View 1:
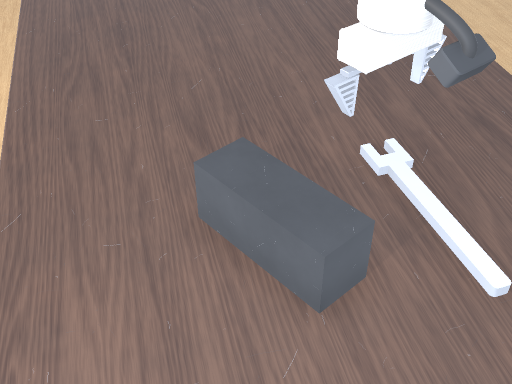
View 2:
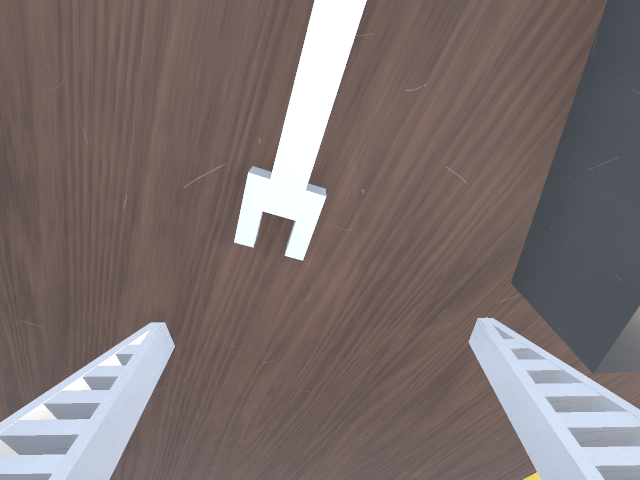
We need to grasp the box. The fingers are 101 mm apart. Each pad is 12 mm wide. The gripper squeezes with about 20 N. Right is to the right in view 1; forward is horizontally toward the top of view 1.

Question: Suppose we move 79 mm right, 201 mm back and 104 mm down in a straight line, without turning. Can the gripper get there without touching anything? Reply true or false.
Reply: false
